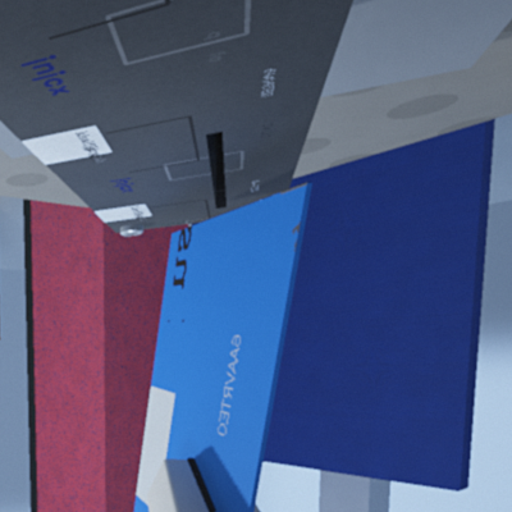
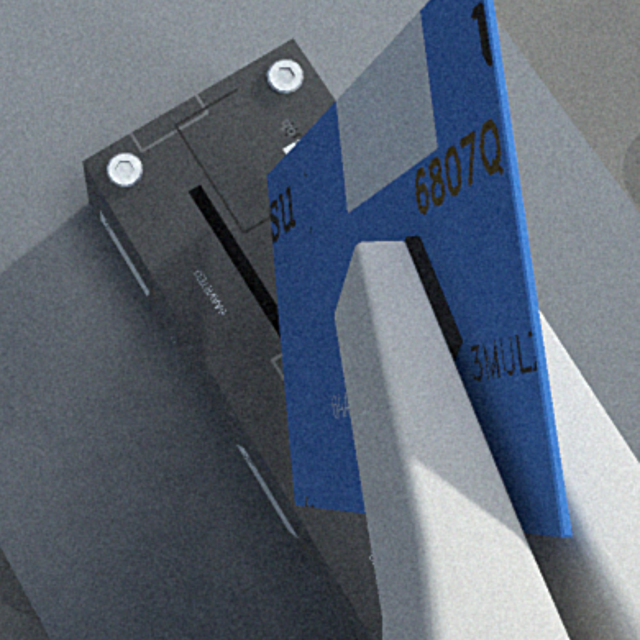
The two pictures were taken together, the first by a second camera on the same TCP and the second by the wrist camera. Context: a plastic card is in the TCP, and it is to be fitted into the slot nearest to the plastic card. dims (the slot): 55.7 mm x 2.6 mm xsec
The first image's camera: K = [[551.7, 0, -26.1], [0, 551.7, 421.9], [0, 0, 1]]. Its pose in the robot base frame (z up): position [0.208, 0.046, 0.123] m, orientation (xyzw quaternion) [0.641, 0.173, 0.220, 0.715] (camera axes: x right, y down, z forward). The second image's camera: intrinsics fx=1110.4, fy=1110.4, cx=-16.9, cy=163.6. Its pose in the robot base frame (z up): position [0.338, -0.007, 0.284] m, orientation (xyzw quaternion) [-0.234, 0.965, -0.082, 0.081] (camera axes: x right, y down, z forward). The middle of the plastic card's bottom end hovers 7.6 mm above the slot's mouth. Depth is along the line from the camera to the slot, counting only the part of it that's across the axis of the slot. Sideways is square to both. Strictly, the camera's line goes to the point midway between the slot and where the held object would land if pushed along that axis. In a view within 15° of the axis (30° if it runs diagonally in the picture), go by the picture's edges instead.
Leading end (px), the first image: [226, 213]
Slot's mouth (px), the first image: [218, 178]
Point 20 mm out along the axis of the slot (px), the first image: [216, 274]
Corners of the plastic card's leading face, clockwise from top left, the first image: [174, 232], [301, 183], [306, 184], [177, 232]
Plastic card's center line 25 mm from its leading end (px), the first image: [208, 332]
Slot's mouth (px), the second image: [280, 324]
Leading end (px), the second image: [282, 334]
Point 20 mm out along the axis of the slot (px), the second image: [299, 317]
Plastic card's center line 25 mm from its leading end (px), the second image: [326, 313]
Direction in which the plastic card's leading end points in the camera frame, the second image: [0.01, 0.27, 0.96]
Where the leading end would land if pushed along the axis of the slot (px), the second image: [276, 336]
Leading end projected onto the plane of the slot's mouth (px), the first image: [226, 175]

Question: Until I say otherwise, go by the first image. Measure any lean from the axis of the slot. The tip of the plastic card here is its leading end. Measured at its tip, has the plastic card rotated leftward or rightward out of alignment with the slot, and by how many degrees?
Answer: Rightward, 7°

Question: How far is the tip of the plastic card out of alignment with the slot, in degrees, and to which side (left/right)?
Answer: 7 degrees, right

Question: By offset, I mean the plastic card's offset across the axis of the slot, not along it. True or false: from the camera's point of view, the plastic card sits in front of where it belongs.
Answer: True

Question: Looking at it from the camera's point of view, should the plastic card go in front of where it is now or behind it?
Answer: behind

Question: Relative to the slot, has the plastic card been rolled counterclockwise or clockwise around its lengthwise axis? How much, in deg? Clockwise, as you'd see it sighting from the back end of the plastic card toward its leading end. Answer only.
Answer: 29° clockwise

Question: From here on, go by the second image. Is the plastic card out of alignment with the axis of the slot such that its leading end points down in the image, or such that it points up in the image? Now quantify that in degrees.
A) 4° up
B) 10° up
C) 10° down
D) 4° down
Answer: D

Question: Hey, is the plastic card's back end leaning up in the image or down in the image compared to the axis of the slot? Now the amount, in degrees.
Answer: 4° up

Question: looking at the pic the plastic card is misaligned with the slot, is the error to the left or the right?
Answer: to the left

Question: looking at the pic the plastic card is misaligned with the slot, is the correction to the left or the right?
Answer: to the right
